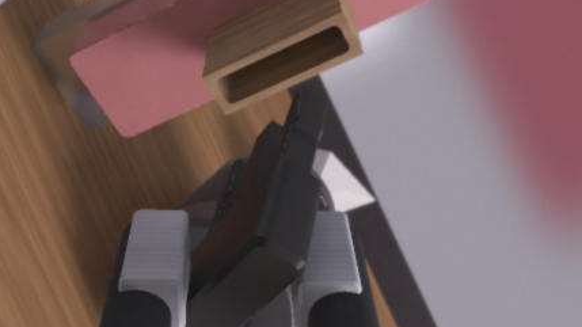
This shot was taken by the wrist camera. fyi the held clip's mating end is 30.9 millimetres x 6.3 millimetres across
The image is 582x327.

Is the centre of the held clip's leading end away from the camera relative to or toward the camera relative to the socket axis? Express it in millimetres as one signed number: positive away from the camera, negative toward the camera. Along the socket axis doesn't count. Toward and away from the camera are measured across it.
4

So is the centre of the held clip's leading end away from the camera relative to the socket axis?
yes

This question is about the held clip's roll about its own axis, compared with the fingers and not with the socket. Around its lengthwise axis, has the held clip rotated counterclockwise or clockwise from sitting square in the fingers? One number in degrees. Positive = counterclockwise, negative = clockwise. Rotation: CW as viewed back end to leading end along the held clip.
-31

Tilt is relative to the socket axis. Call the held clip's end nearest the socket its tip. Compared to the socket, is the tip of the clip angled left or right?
Right.

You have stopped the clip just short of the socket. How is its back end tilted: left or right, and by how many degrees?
Left, 11°

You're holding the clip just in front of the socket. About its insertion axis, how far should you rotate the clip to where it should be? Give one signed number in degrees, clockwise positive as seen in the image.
+29°

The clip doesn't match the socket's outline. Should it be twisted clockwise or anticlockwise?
clockwise

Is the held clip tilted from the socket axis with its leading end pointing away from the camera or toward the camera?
toward

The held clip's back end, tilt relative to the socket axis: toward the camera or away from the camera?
away
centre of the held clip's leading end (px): (277, 135)
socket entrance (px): (281, 65)
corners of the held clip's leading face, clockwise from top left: (302, 84), (328, 101), (255, 181), (231, 166)
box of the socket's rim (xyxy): [213, 23, 352, 105]
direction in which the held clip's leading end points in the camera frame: [0.23, -0.52, 0.82]
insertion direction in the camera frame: [0.04, -0.44, 0.90]
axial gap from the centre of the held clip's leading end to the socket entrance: 24 mm
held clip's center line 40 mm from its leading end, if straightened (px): (277, 274)
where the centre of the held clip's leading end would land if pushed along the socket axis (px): (277, 79)
